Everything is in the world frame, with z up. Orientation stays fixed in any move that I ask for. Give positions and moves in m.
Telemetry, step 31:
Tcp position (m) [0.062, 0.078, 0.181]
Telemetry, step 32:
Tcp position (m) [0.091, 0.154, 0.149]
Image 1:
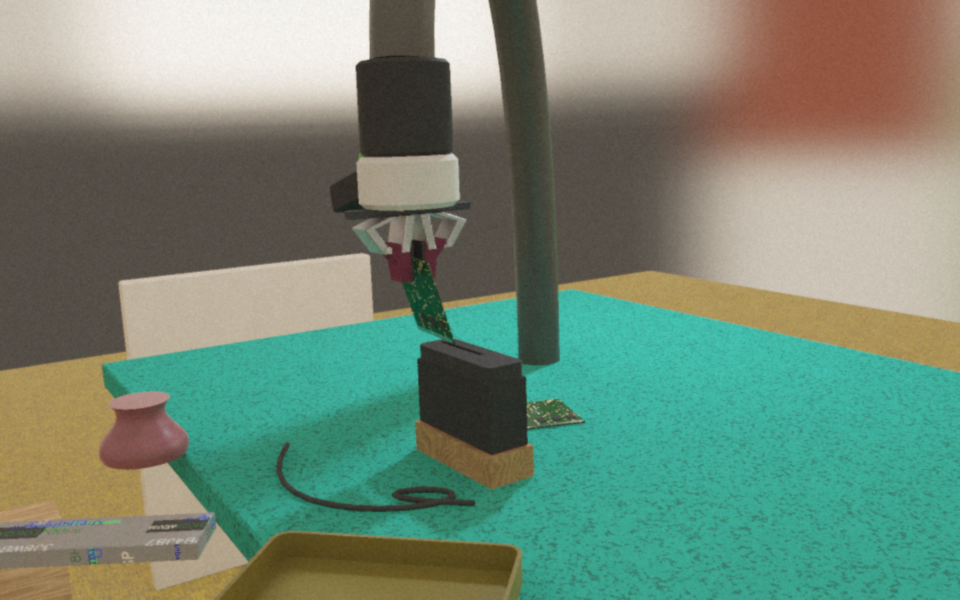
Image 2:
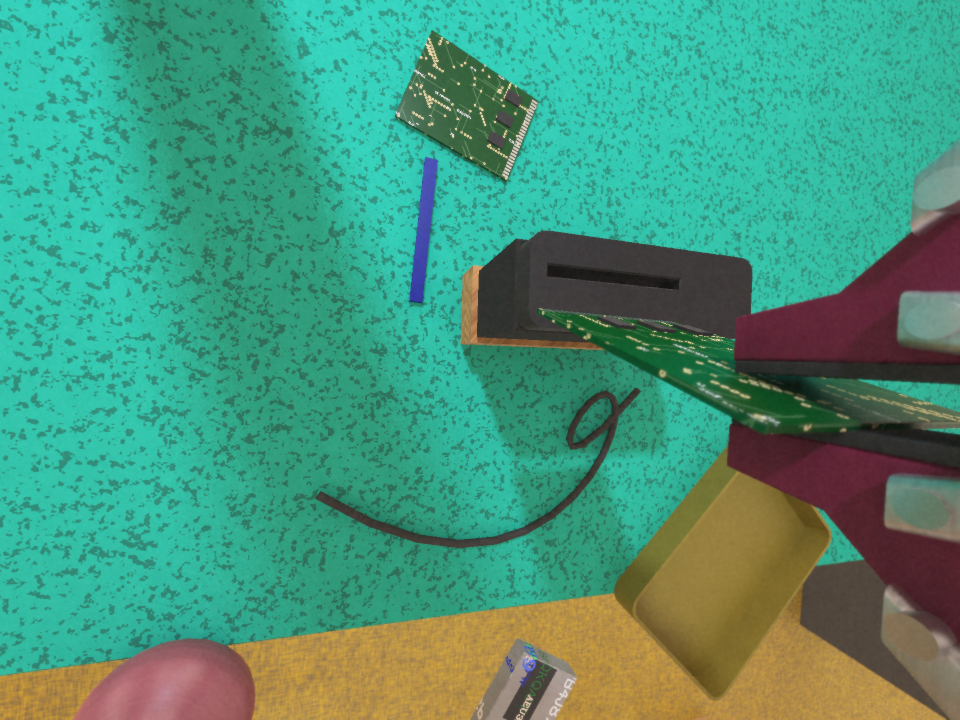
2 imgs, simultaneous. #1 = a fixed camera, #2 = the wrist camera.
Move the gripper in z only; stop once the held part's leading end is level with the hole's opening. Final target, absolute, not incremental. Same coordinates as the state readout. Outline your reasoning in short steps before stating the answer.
Now at [0.091, 0.154, 0.149]
Move by [0.000, 0.000, -0.010]
x: 0.091 + 0.000 = 0.091
y: 0.154 + 0.000 = 0.154
z: 0.149 - 0.010 = 0.139
=> [0.091, 0.154, 0.139]
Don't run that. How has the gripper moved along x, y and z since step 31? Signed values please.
[0.029, 0.076, -0.032]
